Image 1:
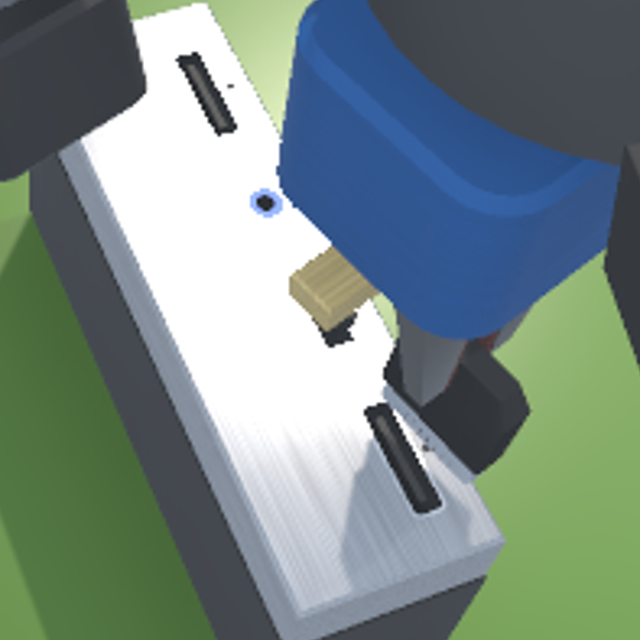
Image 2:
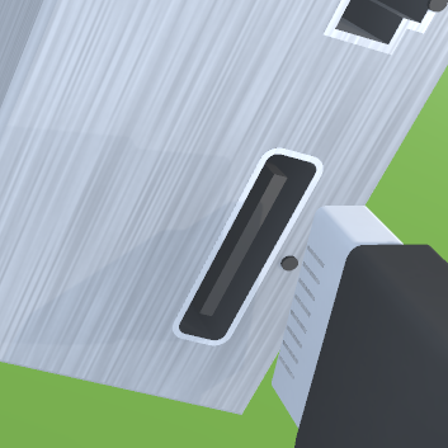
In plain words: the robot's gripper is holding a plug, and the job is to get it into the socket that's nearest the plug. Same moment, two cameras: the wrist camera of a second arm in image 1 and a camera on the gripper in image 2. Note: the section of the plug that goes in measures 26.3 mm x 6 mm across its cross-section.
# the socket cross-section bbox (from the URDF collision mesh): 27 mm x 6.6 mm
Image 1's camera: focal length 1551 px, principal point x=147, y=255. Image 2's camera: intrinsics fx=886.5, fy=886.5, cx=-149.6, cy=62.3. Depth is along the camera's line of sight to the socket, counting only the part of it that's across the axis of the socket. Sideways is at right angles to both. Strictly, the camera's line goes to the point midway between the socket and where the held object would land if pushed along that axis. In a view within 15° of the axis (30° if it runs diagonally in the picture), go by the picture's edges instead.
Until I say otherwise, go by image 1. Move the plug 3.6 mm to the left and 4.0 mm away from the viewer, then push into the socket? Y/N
No. That move goes the wrong way. Turn the plug 17° clockwise, as seen from its back end. Move the plug 3.6 mm to the left and 4.0 mm toward the viewer. Then push it straight in.
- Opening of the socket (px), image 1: x=401, y=457
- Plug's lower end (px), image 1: x=431, y=432
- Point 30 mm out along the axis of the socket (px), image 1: x=431, y=389
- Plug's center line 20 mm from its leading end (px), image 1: x=454, y=390
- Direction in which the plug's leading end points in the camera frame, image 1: [-0.07, 0.52, 0.85]
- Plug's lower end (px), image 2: x=316, y=300
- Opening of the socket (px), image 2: x=244, y=251
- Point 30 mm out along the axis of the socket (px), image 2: x=391, y=437
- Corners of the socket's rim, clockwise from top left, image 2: x=270, y=151, x=320, y=164, x=221, y=342, x=175, y=331
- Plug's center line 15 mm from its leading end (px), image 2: x=391, y=397
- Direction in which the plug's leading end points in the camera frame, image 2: [-0.02, -0.41, 0.91]
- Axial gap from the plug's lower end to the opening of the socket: 7.8 mm
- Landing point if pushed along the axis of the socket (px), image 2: x=283, y=261
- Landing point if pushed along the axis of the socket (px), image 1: x=423, y=449
